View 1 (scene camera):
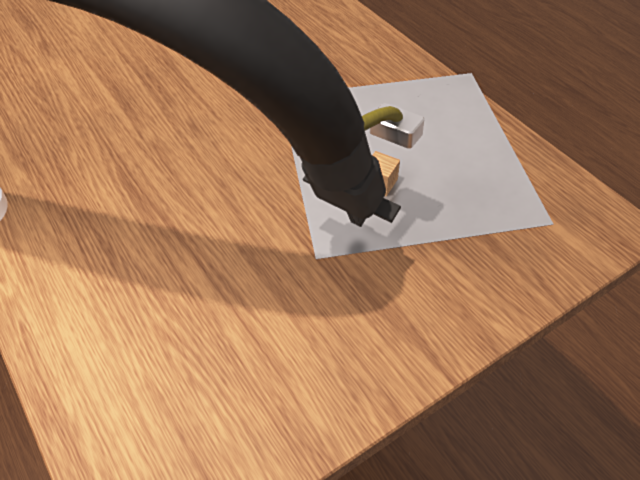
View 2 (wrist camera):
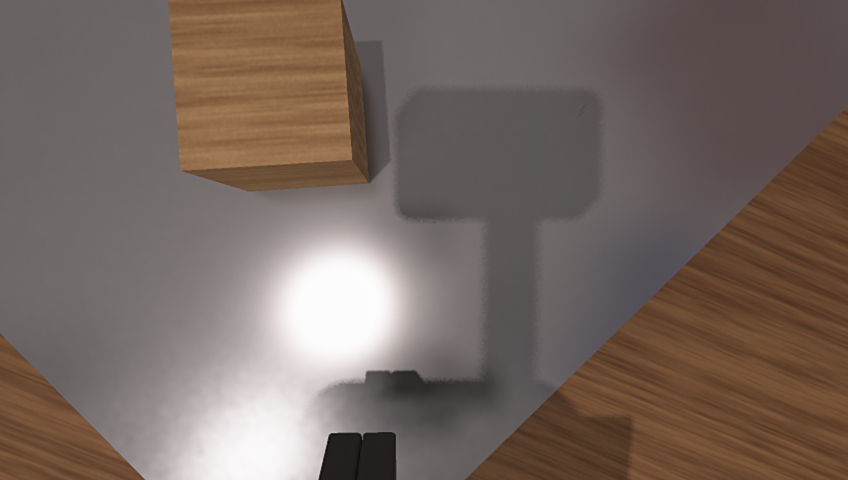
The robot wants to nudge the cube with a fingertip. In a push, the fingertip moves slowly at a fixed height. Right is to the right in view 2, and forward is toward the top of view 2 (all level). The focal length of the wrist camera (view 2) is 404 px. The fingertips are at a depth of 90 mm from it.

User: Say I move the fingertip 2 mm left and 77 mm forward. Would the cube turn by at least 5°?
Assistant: Yes.
